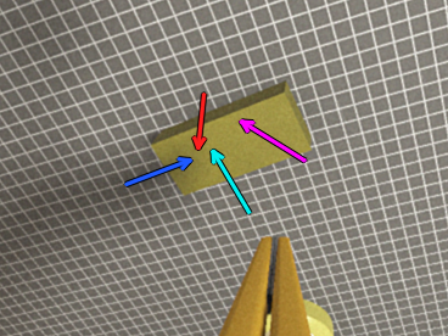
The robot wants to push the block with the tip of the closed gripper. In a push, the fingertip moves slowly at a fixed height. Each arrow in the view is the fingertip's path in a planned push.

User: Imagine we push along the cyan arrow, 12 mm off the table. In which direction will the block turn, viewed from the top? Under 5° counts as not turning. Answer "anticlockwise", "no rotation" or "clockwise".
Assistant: clockwise
